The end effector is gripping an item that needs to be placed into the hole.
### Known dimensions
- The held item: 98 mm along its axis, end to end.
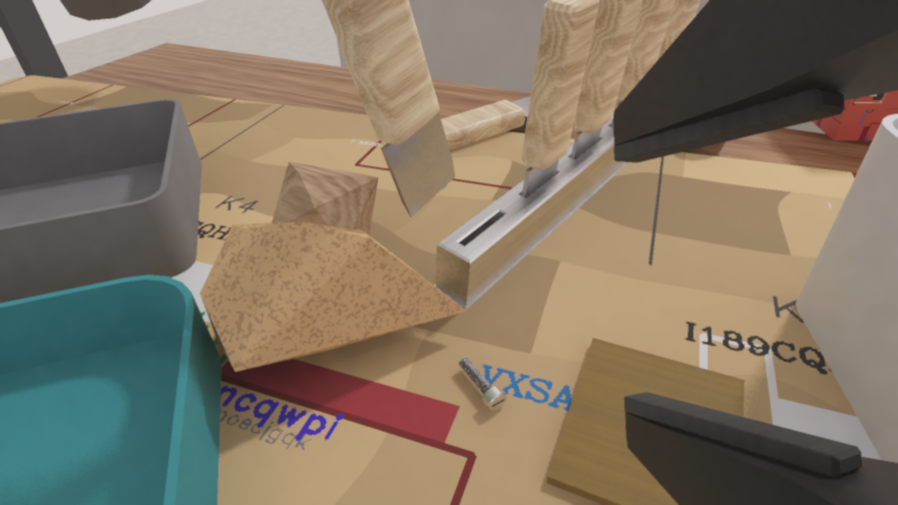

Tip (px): [433, 196]
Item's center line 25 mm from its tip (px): [414, 141]
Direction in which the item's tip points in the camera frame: [0.24, 0.68, 0.69]
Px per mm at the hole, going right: 2.5

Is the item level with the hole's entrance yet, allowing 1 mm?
No
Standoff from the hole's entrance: 16.7 mm
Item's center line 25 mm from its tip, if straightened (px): [434, 137]
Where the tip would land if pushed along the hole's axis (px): [432, 230]

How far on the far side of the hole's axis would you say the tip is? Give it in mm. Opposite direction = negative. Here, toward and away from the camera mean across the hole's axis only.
-4.5

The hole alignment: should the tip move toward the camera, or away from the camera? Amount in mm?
Away, 4.5 mm

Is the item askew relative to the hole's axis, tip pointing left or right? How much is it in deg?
Right, 16 deg

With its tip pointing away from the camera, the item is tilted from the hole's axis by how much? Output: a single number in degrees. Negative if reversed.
5

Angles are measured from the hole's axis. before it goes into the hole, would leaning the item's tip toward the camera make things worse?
no

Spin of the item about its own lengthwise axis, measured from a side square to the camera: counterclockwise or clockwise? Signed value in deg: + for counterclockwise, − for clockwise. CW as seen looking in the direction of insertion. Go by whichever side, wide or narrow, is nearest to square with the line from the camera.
36

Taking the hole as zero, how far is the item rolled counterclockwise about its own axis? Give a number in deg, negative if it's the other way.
-3

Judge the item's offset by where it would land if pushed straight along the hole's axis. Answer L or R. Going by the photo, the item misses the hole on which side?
L

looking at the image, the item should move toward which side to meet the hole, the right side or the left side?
the right side
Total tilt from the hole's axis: 17 deg
